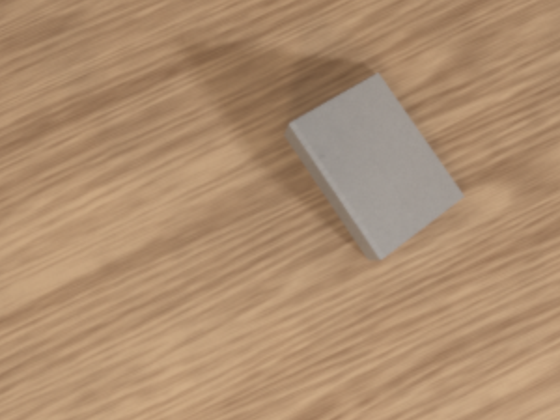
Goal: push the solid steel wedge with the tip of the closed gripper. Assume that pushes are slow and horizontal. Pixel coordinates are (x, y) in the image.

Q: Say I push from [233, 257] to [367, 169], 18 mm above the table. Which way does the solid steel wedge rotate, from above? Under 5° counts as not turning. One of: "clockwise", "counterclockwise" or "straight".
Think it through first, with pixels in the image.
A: In the image, it goes mostly right.
The center of mass is at [364, 171]. Projected to the push's height, it's at [368, 168].
The push's line passes through the center of mass.
Pushing right, through the center of mass, slides it with almost no turn.
Answer: straight
